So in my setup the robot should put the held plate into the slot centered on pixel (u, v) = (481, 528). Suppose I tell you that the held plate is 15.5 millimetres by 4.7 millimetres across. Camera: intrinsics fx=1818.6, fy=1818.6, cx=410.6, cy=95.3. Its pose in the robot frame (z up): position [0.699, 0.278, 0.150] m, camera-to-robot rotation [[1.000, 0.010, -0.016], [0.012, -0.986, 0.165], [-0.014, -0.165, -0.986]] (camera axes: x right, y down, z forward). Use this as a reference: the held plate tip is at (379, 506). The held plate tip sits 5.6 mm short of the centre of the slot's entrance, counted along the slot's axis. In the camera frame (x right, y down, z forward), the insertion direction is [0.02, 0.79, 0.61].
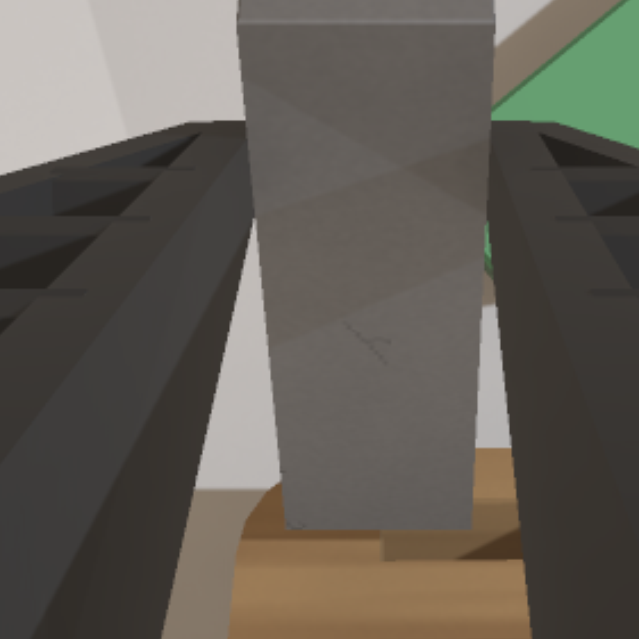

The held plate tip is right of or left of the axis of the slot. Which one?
Left
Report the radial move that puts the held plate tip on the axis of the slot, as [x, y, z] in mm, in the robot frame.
[8.7, 1.8, -1.5]
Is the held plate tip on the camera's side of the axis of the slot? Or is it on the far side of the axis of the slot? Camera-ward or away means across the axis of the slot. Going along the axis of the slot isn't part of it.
Camera's side
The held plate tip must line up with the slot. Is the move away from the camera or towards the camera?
Away
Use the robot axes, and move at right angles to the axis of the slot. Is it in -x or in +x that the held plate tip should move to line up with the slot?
+x
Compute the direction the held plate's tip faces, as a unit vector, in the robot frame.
[-0.01, -0.55, -0.83]
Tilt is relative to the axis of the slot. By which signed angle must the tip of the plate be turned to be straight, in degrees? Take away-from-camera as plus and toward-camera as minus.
-9°
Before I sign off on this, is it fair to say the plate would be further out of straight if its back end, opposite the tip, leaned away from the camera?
No
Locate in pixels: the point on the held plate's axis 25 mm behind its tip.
(374, 332)
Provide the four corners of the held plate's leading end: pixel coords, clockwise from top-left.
(288, 482), (470, 482), (471, 531), (286, 531)
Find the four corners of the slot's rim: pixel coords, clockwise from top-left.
(380, 498), (579, 496), (585, 559), (379, 561)
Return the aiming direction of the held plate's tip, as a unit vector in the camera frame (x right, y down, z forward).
[0.00, 0.68, 0.73]
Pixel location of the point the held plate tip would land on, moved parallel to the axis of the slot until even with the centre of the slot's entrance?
(380, 549)
